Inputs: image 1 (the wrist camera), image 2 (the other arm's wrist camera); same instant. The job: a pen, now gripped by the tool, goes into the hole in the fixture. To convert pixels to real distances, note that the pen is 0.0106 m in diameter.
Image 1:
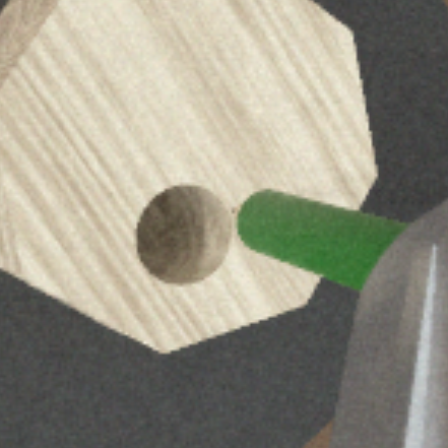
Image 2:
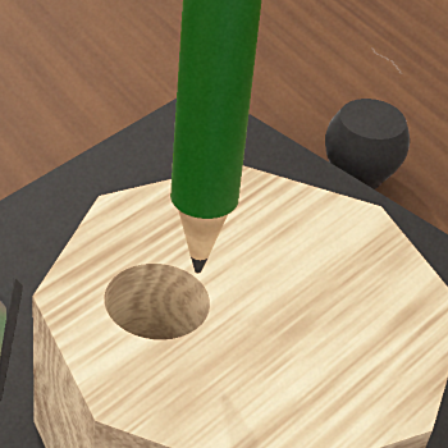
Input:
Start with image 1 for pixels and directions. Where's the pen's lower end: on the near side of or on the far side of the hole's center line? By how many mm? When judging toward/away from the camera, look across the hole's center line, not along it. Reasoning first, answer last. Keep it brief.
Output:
Image 1: leading end at (234, 211), hole at (184, 234)
Image 2: leading end at (198, 271), hole at (157, 300)
Let g be the gap along the axis, d the offset away from image 1's camera, and s the offset downward in image 1
s ≈ -6.2 mm
In image 1 it looks 6.9 mm out along the axis: 0.39 g + 0.92 d + 0.03 s = 6.9
In image 2 it looks 5.4 mm out along the axis: 0.7 g - 0.71 d + 0.01 s = 5.4
Solving: g = 10.9 mm, d = 3.1 mm
=> 3.1 mm to the far side
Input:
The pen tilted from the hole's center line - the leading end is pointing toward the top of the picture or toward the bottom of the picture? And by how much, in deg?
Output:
2° up
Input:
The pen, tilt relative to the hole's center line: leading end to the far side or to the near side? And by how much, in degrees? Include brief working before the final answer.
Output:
If it were straight, the pen would be seen about 25° from end-on
It's seen about 22° from end-on
Its back end leans 25 - 22 = 3° to the near side, so its leading end points to the far side
=> 3° to the far side
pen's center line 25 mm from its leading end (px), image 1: (290, 228)
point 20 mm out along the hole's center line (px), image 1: (231, 247)
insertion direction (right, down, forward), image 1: [-0.58, -0.02, 0.81]
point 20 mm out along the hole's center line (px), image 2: (166, 213)
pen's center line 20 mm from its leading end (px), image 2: (206, 171)
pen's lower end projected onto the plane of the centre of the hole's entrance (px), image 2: (191, 317)
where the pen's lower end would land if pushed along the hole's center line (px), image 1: (209, 205)
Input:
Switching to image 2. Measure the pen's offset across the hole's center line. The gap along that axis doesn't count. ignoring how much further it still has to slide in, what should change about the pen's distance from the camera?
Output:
make it farther
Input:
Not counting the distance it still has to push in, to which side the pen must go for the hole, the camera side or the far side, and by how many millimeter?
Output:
To the far side, 3.0 mm.
